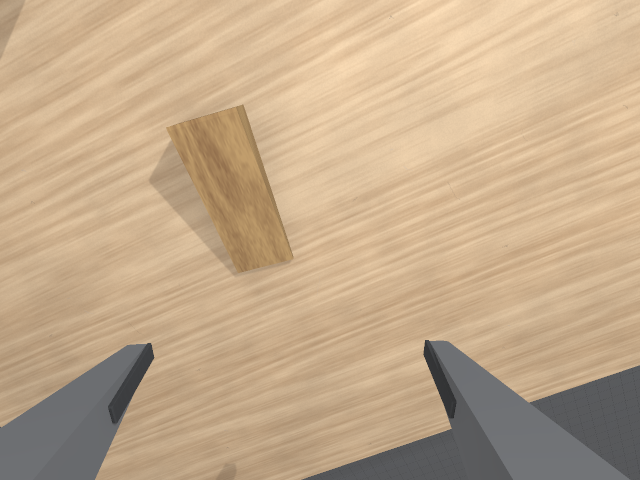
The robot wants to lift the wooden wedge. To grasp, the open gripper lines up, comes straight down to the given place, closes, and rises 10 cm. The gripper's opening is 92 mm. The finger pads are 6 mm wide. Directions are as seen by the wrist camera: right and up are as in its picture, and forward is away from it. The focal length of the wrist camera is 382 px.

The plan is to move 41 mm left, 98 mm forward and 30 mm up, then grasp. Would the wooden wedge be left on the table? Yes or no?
Yes

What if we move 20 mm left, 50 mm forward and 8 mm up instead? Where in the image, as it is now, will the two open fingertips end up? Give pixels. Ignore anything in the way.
(157, 301) and (353, 299)

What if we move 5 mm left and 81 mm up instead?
(139, 109) and (410, 109)
